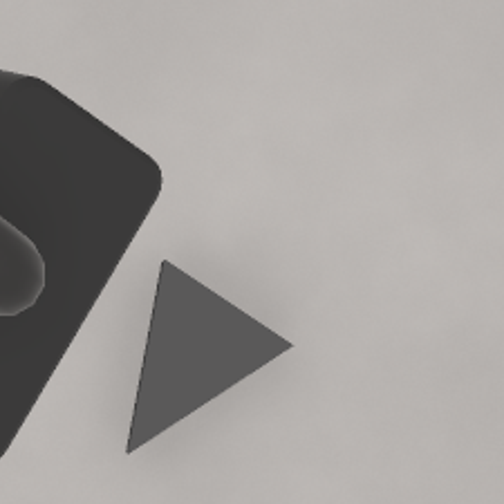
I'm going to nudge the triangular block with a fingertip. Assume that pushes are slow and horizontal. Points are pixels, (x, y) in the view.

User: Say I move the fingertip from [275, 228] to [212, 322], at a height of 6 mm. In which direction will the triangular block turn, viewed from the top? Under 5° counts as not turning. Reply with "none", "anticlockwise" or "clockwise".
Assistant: none
